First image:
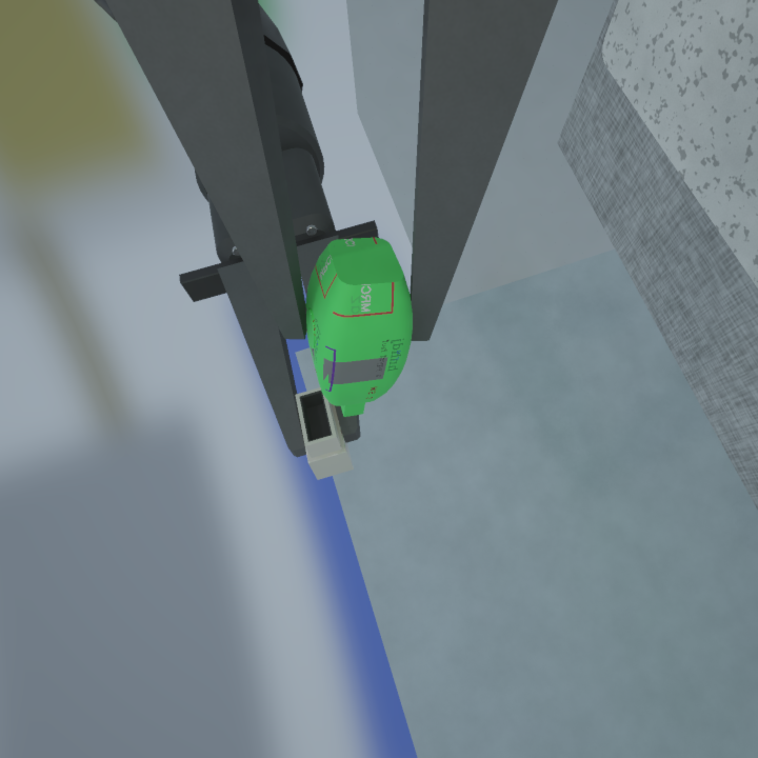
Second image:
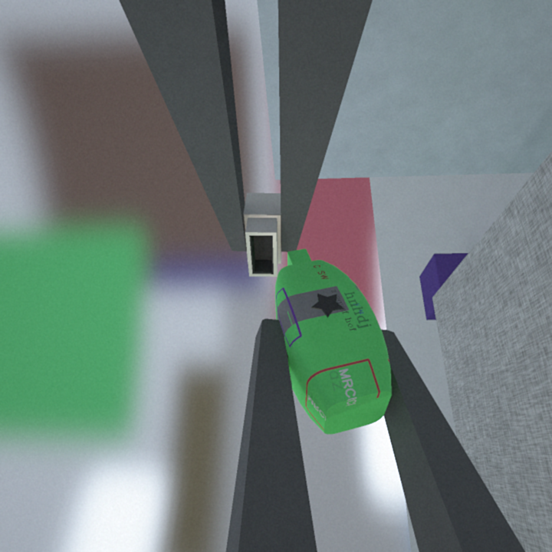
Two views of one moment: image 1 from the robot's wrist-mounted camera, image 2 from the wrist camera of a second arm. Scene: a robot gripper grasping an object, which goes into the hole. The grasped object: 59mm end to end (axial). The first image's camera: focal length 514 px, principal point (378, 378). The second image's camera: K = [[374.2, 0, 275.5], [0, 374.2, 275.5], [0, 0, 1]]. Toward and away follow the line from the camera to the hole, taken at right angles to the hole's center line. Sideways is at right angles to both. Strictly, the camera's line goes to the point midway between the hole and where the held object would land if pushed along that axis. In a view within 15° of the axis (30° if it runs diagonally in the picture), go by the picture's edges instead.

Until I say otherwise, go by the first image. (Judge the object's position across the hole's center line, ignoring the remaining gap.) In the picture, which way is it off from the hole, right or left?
right
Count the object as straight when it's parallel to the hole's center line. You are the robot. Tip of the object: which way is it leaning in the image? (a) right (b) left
b
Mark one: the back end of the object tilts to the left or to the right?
right
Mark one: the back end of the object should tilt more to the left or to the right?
left
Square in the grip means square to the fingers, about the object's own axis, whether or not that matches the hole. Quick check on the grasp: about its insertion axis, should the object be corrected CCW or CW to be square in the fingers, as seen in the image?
CW
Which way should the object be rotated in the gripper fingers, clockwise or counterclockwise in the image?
Clockwise
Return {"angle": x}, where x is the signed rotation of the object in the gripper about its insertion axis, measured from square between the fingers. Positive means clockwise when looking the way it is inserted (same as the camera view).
{"angle": -17}
